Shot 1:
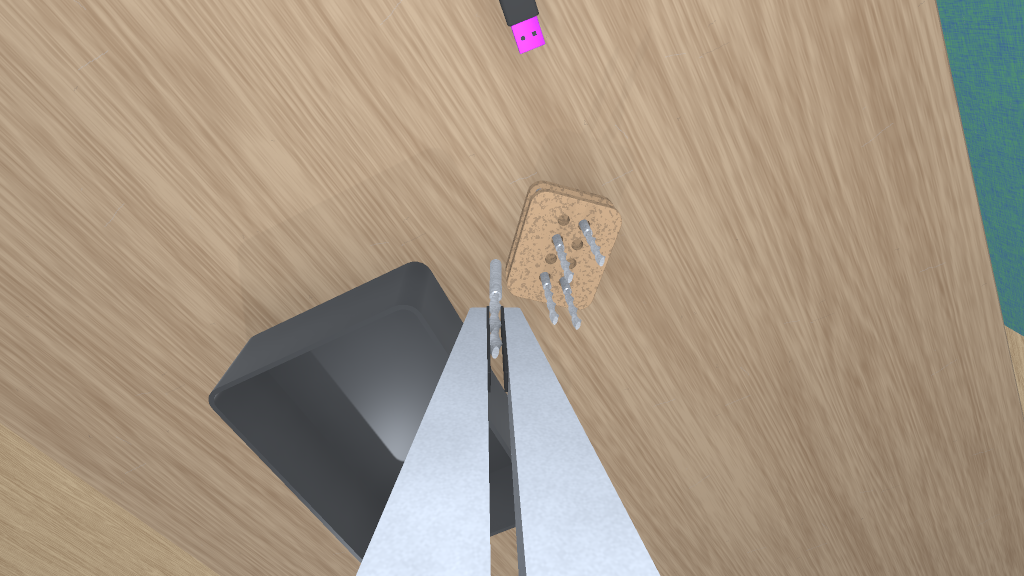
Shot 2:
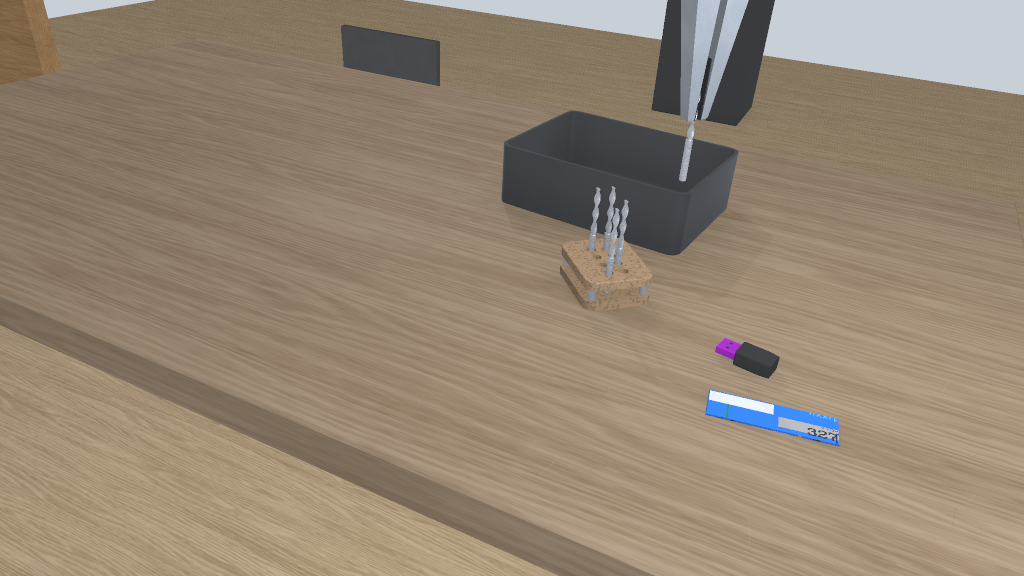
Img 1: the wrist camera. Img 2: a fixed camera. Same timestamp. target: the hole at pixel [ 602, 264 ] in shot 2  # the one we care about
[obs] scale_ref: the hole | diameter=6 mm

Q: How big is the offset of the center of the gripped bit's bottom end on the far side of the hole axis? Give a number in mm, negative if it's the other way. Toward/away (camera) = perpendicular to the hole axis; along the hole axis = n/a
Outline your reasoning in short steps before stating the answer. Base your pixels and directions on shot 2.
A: Shot 2: leading end at (682,180), hole at (602,264)
Shot 1: leading end at (495,263), hole at (577,244)
Let g be the gap along the axis, d the offset away from shot 2's camera, and s the offset to the right in shot 2
s ≈ 41.6 mm
In shot 2 it looks 58.0 mm out along the axis: 0.88 g + 0.48 d - 0.02 s = 58.0
In shot 1 it looks -31.5 mm across the axis (right is positive): -0.92 d - 0.39 s = -31.5
Solving: g = 57.8 mm, d = 16.6 mm
Answer: 16.6

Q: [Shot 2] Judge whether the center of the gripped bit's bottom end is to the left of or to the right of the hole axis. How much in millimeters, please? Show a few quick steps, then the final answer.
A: Leading end at (682,180), hole at (602,264)
Gap along the axis ≈ 58.1 mm
Pushed straight in, it lands at (667,261)
Its miss has a component of 63.7 px to the right
Scale that way ≈ 1.53 px/mm
Offset = 63.7 / 1.53 = 41.6 mm
Answer: Right, 41.6 mm
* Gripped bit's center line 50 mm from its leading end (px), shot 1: (495,334)
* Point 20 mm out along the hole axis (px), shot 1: (584,260)
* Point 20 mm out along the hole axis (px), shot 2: (606,237)
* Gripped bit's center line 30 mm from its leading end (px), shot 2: (690,133)
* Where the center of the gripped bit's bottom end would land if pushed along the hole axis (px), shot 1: (493,214)
